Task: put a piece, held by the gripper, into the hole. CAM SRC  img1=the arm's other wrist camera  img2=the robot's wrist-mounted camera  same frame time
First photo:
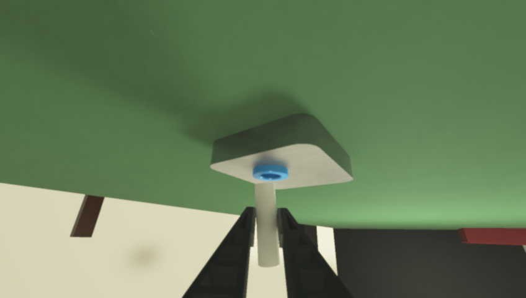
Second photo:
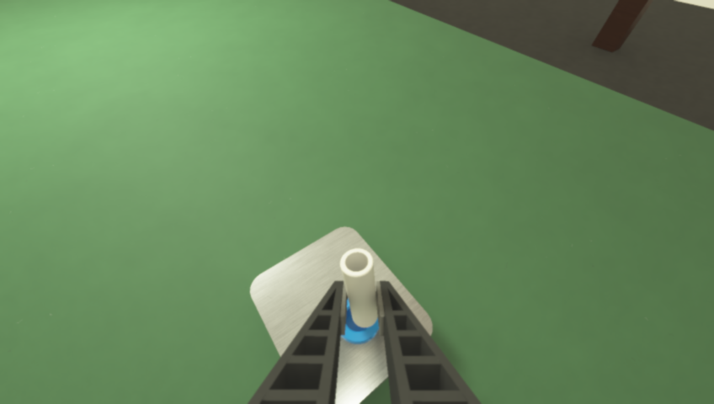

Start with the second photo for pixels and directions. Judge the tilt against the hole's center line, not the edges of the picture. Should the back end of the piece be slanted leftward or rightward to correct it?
It should be slanted rightward.
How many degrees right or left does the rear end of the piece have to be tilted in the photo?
5° right.
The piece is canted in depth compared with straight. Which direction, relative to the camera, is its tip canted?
Toward the camera
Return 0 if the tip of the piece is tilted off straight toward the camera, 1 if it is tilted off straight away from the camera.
0
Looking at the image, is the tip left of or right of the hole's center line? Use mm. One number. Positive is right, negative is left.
4
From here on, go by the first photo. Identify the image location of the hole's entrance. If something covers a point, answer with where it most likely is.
(270, 176)
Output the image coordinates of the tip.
(264, 183)
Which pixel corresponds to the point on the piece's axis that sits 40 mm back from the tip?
(268, 250)
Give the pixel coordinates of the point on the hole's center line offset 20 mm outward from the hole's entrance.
(269, 208)
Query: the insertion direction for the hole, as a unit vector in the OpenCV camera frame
[0.03, -0.92, 0.39]
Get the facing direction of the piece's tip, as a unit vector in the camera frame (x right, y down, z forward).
[-0.05, -0.96, 0.26]
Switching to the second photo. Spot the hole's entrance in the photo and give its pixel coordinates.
(357, 317)
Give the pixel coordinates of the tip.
(364, 314)
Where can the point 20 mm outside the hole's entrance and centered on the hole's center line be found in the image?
(357, 304)
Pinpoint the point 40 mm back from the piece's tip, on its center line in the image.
(358, 271)
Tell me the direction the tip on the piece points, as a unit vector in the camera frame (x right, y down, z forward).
[0.09, 0.72, 0.68]
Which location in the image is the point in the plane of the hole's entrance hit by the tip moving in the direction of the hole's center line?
(364, 317)
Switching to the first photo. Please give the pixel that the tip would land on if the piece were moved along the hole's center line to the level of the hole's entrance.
(264, 176)
